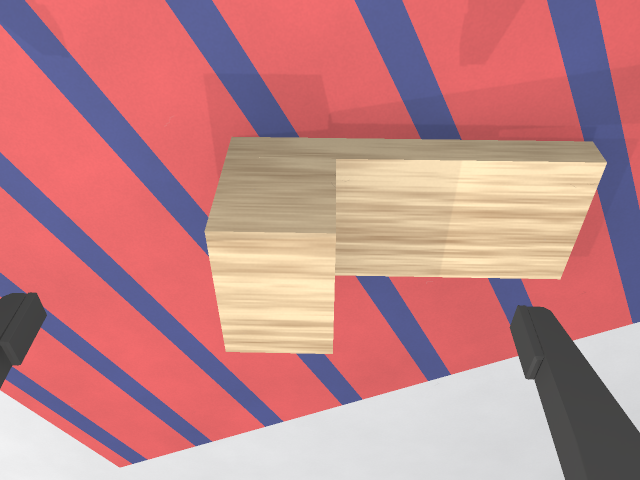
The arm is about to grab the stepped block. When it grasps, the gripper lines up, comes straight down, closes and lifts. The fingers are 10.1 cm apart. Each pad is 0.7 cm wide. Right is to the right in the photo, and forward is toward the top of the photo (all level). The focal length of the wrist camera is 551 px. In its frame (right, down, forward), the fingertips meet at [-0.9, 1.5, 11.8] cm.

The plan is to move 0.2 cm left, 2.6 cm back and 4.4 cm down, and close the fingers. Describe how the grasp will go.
It's held firmly, and lifts cleanly.

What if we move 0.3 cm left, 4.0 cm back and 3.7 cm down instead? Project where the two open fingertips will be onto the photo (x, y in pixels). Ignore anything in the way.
[122, 301] and [444, 310]

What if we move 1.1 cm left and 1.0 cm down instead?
[12, 271] and [453, 282]

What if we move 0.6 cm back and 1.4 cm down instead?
[74, 278] and [493, 289]

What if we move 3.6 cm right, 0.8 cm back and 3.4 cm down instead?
[236, 233] and [611, 243]
